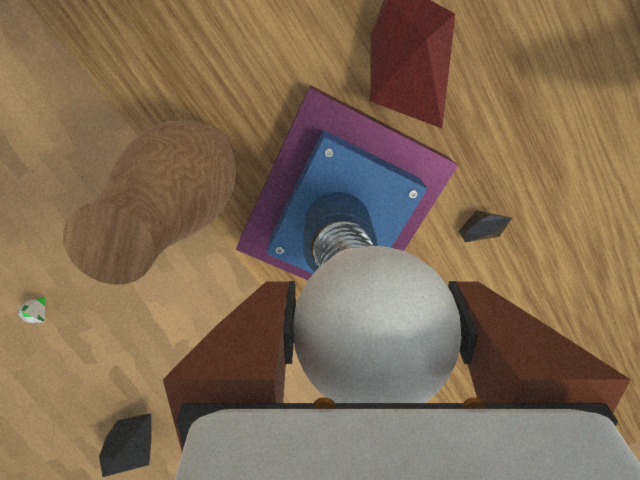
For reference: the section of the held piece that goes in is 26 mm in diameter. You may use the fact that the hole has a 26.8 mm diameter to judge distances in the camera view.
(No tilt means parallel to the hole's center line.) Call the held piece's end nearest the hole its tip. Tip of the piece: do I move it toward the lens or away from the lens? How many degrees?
Away from the lens, 4°
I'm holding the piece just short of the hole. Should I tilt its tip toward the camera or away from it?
Away from the camera.
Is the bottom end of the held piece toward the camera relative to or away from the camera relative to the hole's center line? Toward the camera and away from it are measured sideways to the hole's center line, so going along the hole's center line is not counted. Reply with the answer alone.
toward
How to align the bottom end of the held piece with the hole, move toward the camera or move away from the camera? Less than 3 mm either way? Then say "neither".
neither
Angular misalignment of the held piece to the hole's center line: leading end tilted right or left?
left
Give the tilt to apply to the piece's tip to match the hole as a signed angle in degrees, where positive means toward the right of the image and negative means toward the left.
+8°
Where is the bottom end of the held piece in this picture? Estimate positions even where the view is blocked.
(341, 246)
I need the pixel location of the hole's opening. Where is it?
(340, 248)
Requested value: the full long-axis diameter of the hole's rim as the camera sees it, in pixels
59 px
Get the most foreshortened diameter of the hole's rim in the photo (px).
53 px
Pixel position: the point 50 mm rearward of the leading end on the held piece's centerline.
(369, 313)
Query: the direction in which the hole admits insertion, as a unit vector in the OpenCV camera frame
[-0.01, -0.41, 0.91]
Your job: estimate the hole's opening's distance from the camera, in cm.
19.6 cm
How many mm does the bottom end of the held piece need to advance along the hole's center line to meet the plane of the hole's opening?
2 mm
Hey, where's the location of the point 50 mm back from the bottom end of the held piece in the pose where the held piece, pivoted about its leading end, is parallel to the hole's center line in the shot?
(348, 308)
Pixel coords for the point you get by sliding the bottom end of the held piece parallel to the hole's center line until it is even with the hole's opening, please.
(340, 244)
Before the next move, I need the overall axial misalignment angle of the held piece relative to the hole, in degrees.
9°
